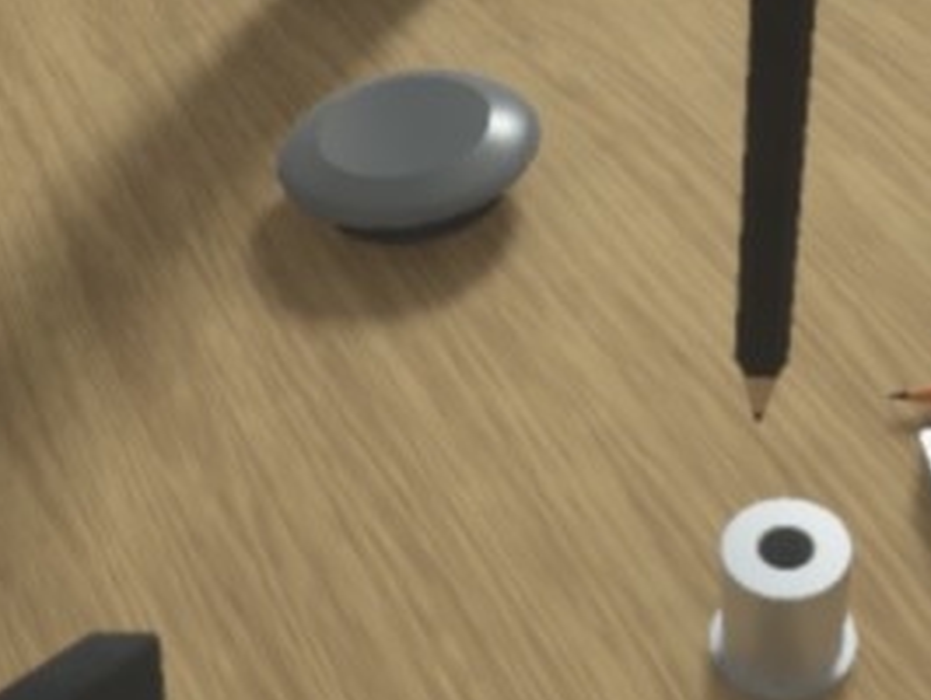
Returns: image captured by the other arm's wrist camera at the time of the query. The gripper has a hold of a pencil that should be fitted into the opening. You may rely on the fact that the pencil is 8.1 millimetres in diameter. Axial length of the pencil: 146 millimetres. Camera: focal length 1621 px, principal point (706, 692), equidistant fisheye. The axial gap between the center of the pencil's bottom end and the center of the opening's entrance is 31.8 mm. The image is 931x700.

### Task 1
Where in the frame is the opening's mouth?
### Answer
(786, 547)

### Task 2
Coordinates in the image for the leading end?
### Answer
(757, 421)

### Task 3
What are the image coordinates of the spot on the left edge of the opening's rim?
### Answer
(758, 546)

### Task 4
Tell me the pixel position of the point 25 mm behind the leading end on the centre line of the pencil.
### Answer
(765, 298)

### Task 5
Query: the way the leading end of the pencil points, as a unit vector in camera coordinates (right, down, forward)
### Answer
[-0.02, 0.57, 0.82]

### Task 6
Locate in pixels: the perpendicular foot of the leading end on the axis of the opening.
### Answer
(790, 414)

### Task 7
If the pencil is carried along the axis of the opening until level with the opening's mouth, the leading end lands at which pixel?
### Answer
(756, 554)

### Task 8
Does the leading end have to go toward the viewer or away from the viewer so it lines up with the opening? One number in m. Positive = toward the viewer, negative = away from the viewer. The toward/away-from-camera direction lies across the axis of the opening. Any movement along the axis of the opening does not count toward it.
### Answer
-0.0017

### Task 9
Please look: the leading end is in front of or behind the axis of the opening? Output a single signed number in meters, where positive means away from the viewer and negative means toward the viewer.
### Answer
-0.0017

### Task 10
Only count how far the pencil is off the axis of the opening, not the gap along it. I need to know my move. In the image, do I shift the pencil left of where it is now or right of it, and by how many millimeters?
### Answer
Right of it, 5.0 mm

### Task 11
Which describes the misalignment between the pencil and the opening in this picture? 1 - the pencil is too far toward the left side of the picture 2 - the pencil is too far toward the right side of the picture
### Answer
1

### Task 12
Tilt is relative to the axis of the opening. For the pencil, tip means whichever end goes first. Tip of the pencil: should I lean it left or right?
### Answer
Right.

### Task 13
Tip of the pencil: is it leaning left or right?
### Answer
Left.
